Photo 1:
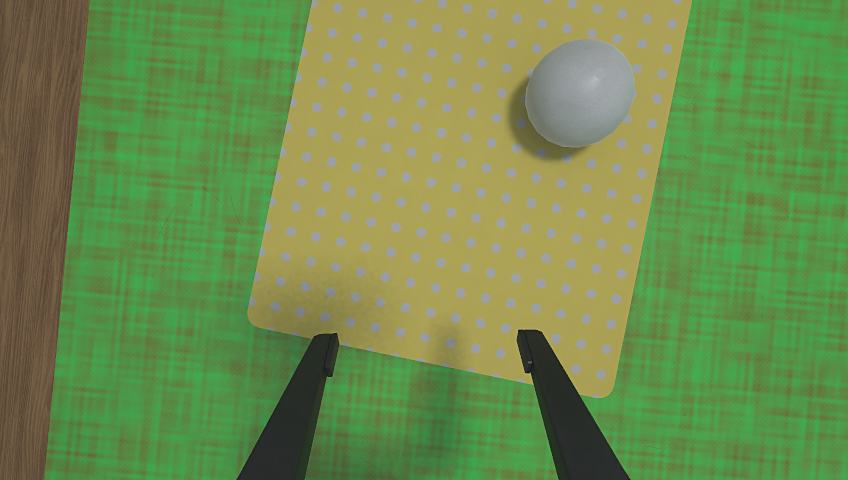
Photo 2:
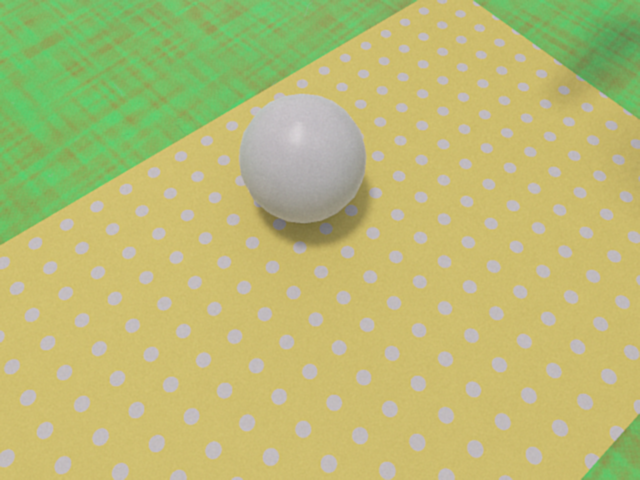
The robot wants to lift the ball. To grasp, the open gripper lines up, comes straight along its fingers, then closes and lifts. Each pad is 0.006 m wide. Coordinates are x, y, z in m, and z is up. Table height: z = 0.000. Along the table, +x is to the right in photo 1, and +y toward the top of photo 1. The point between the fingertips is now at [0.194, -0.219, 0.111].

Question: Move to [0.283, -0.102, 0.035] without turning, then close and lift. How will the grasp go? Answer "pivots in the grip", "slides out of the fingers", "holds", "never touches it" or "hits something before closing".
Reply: holds

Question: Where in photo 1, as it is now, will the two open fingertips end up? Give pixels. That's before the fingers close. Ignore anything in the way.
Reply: [524, 100] and [642, 97]
